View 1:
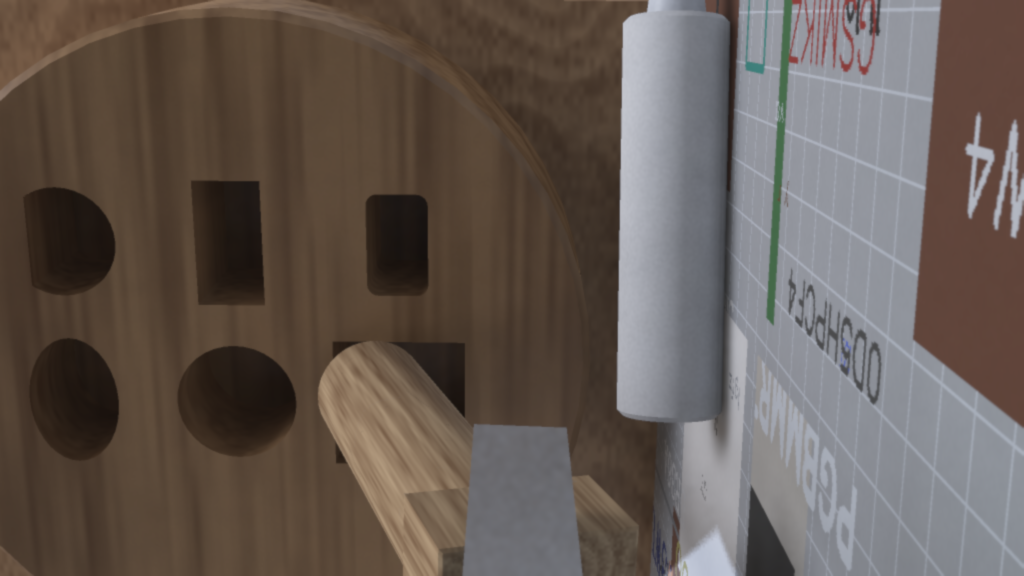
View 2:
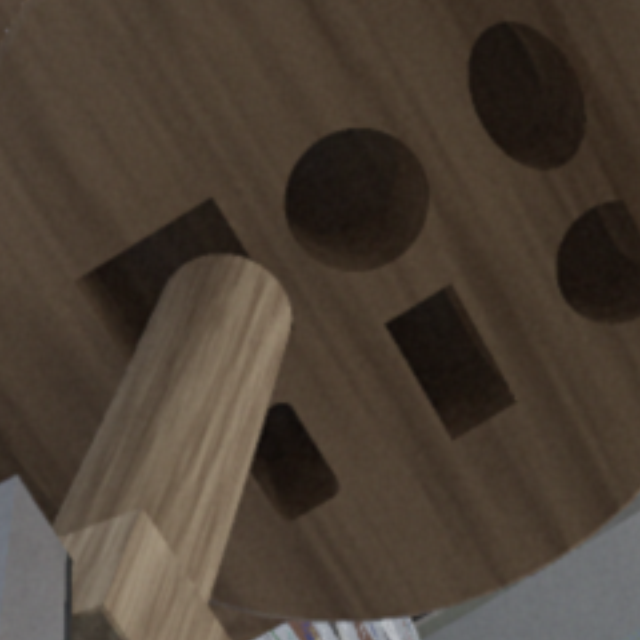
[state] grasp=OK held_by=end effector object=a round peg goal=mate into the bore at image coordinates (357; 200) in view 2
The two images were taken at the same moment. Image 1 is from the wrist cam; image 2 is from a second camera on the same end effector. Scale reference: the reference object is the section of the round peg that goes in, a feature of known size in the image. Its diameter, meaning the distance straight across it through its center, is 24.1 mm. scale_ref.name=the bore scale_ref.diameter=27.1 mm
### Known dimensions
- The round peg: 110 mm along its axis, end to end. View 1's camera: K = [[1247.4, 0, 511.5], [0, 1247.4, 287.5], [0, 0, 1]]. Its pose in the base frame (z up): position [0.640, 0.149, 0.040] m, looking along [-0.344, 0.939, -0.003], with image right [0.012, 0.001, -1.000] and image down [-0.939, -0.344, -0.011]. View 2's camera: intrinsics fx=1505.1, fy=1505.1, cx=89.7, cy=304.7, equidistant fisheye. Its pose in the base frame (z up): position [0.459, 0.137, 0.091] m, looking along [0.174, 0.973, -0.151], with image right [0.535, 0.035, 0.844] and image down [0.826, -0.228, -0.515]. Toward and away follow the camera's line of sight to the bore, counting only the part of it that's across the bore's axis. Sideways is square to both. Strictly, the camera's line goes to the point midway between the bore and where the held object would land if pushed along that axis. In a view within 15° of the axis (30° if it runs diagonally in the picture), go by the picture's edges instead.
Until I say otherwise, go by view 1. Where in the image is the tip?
[371, 392]
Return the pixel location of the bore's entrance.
[237, 402]
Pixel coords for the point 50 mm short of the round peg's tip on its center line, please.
[429, 477]
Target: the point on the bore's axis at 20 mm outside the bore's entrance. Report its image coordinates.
[217, 436]
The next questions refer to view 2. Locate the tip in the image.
[226, 313]
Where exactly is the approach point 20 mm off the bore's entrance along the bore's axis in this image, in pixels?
[377, 226]
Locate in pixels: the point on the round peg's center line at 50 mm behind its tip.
[168, 464]
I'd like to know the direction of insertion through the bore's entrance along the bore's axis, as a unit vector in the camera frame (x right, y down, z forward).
[0.00, -0.28, 0.96]
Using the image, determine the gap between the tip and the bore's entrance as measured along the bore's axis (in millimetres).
4 mm
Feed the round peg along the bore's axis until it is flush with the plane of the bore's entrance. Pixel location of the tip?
[224, 307]
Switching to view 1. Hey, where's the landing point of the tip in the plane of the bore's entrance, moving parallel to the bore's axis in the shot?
[373, 386]
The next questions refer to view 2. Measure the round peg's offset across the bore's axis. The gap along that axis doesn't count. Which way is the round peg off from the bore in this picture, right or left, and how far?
Left, 31 mm
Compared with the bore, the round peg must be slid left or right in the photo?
Right
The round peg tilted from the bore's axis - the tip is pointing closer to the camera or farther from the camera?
Closer
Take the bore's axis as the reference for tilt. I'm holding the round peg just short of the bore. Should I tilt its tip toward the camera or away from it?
Away from the camera.
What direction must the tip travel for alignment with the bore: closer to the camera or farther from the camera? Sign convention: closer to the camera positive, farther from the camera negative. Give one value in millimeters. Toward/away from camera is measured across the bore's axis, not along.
7
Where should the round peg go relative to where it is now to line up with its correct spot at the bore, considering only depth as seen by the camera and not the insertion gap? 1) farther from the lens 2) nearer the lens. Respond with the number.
2
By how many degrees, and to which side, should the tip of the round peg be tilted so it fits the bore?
19° to the left
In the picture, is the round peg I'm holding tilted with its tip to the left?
No
